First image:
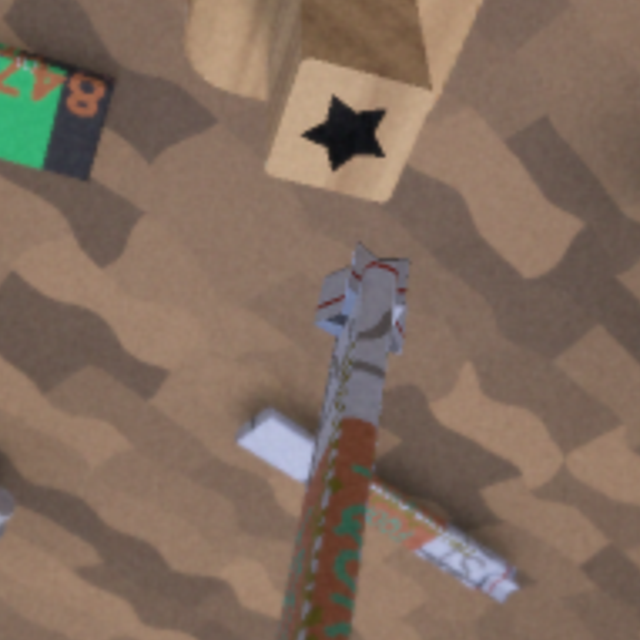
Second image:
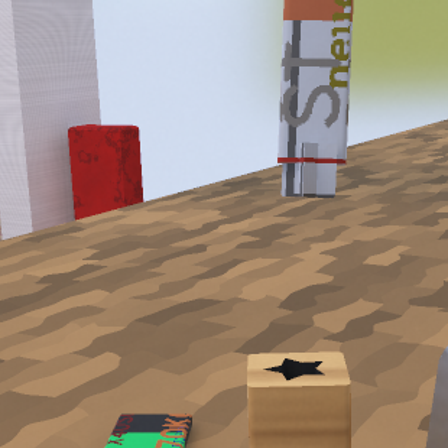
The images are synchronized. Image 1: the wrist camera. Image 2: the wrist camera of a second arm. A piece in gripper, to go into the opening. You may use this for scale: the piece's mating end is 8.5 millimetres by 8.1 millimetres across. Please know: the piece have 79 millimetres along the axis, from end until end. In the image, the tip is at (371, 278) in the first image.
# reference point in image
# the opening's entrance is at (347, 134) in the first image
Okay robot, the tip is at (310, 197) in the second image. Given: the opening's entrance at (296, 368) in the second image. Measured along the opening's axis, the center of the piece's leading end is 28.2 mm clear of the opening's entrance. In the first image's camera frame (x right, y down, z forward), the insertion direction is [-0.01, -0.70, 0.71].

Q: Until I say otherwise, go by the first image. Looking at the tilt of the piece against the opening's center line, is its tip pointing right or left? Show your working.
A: Tip at (371, 278)
30 mm back along its center line: (334, 496)
If it were straight, that would be at (392, 530)
The difference has a component of 54.7 px left
At about 13.12 px/mm, that's 54.7 / 13.12 = 4.2 mm
Its tail end leans asin(4.2 / 30) = 8° that way, so its tip points right
Answer: Right

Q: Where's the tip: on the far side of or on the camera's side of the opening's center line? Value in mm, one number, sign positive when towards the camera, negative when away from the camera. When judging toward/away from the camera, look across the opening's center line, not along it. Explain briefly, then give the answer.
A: The first image: tip at (371, 278), opening at (347, 134)
The second image: tip at (310, 197), opening at (296, 368)
Let g be the gap along the axis, d the offset away from the first image's camera, and s the offset to the right in the first image
s ≈ 1.3 mm
In the first image it looks 13.7 mm out along the axis: 0.55 g + 0.83 d - 0.01 s = 13.7
In the second image it looks 26.4 mm out along the axis: 0.94 g - 0.14 d - 0.32 s = 26.4
Solving: g = 28.2 mm, d = -2.2 mm
Answer: 2.2

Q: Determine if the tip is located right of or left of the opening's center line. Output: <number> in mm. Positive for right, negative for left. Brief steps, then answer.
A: Tip at (371, 278), opening at (347, 134)
Gap along the axis ≈ 28.2 mm
Pushed straight in, it lands at (357, 115)
Its miss has a component of 11.3 px right
Scale that way ≈ 8.81 px/mm
Offset = 11.3 / 8.81 = 1.3 mm
Answer: 1.3

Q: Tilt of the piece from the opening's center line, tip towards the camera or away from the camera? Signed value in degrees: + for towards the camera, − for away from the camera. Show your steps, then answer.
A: If it were straight, the piece would be seen about 41° from end-on
It's seen about 34° from end-on
Its tail end leans 41 - 34 = 7° towards the camera, so its tip points away from the camera
Answer: -7
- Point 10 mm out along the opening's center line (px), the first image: (351, 186)
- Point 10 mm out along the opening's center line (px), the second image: (295, 309)
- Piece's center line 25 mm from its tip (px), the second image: (317, 33)
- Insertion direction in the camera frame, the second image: [0.05, 0.97, 0.24]
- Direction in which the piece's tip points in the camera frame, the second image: [-0.03, 1.00, 0.07]
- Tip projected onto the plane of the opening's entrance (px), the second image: (313, 368)

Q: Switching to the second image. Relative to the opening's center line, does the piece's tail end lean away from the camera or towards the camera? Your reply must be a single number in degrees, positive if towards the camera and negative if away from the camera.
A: -11

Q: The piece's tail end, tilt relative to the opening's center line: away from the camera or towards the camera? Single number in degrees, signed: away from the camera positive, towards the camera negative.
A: 11
